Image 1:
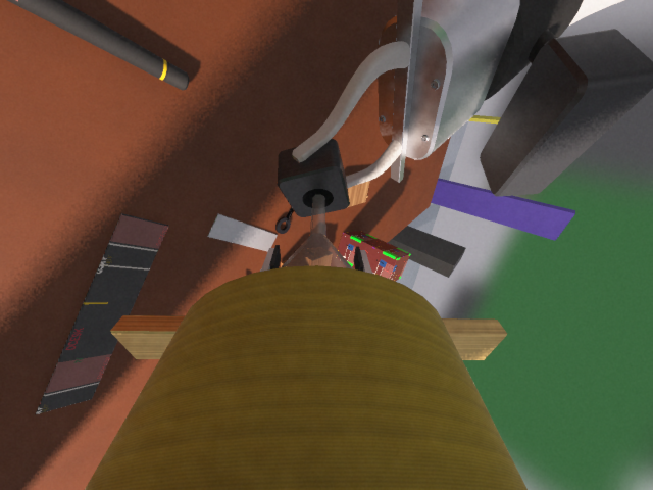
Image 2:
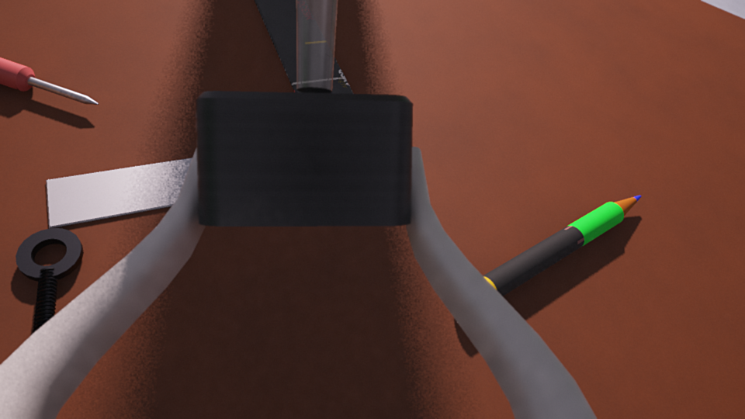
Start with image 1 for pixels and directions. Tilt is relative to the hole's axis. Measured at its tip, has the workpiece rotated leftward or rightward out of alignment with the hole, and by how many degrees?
Rightward, 4°
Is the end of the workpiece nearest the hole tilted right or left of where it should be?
right
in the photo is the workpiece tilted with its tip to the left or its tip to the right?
right
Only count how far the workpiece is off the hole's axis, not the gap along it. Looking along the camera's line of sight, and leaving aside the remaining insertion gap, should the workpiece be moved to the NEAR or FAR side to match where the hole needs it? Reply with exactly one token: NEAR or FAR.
FAR
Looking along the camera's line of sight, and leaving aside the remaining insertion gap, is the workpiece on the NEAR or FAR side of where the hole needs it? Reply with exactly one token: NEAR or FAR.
NEAR
